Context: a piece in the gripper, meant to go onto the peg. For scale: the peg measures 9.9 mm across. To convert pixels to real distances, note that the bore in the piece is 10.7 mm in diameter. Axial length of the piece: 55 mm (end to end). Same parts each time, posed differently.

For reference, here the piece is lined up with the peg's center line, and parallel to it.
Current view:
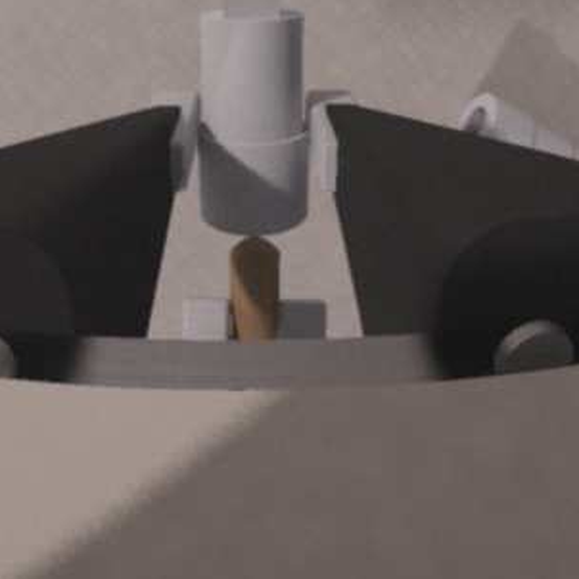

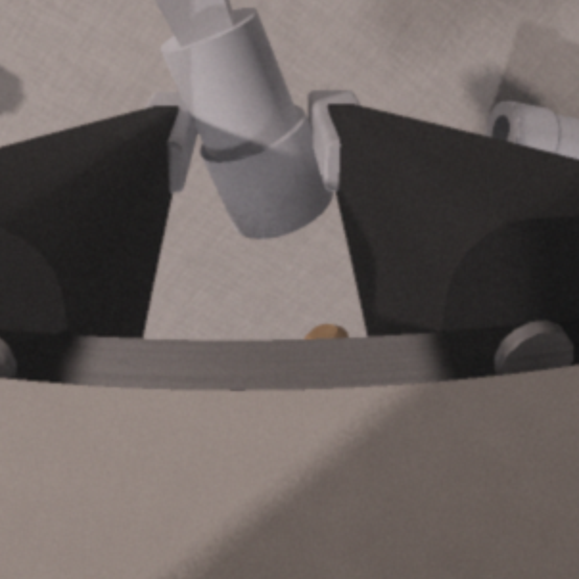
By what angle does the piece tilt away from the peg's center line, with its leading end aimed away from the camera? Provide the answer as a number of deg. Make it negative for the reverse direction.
+4.0
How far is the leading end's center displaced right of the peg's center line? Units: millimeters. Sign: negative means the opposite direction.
-1.1
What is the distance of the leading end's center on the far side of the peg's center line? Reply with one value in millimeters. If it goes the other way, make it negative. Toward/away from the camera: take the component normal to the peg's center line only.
+1.1
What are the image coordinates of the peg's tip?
(323, 332)
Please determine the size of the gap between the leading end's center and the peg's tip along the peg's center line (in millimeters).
30.2 mm

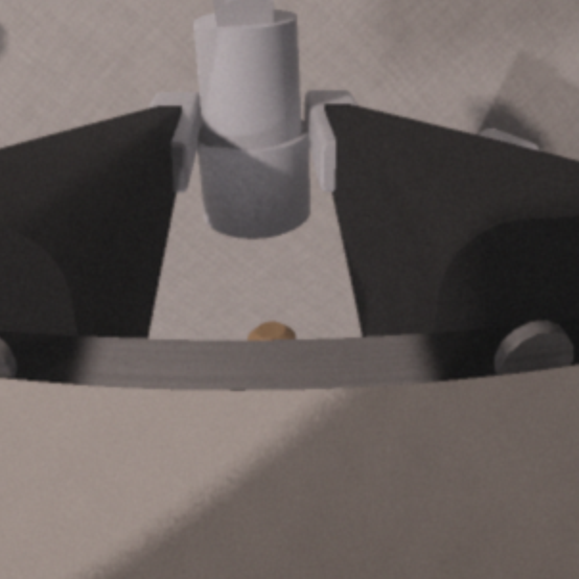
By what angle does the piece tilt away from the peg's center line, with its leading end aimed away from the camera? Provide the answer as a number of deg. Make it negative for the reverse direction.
+3.0
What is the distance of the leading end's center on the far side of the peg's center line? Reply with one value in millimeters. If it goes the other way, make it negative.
+3.9
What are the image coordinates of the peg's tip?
(270, 329)
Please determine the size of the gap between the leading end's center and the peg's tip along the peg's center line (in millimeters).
24.5 mm

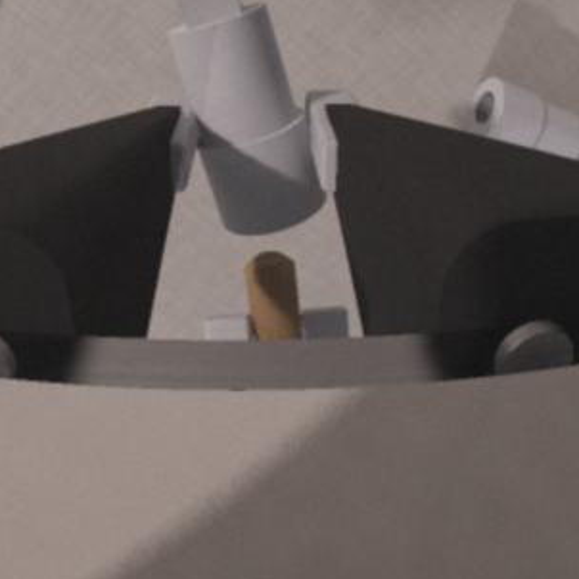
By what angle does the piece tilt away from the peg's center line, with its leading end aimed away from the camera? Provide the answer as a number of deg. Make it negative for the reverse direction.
-0.8
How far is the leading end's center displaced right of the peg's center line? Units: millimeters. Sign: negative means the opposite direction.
+2.4
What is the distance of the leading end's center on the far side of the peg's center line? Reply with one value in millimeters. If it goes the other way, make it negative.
+1.2
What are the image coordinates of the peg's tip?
(268, 258)
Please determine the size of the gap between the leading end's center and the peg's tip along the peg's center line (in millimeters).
9.5 mm

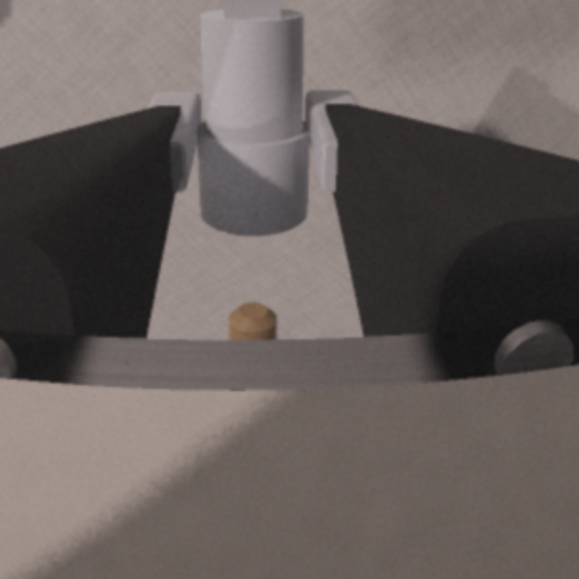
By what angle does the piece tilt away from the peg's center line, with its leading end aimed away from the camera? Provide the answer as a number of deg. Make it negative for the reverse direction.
0.0
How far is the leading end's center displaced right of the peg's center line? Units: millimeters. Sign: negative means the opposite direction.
+0.4
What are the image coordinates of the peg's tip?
(252, 310)
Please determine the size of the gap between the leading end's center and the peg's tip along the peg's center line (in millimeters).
21.9 mm

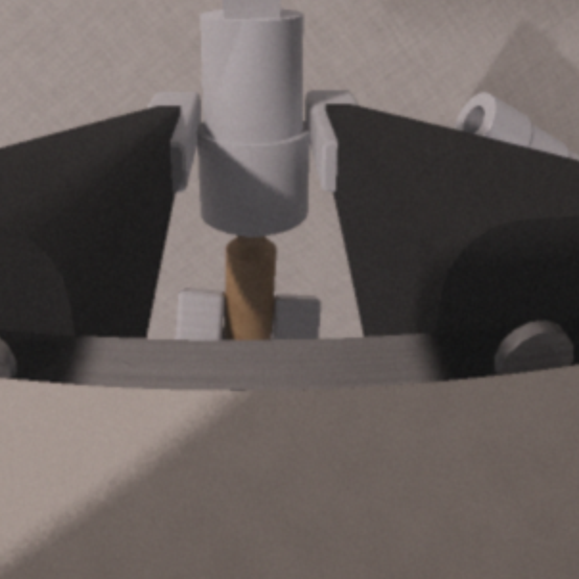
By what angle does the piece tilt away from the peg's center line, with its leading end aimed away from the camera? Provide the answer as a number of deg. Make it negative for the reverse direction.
-1.8
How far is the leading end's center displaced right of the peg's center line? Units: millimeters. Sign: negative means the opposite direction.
+0.3
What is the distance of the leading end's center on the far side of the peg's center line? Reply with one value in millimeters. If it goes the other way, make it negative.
-0.2
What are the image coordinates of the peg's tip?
(251, 239)
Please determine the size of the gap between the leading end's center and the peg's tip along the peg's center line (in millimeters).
5.9 mm
